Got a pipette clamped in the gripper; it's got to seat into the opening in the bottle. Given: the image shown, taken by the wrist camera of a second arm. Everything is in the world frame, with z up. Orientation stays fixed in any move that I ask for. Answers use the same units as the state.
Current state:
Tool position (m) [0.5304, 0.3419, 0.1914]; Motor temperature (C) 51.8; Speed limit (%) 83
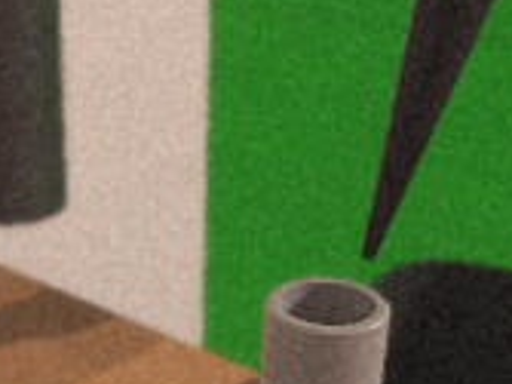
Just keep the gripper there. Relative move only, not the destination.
[0.0000, 0.0000, 0.0000]
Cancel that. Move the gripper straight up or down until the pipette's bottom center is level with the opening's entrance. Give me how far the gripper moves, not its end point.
[0.0000, 0.0000, -0.0003]
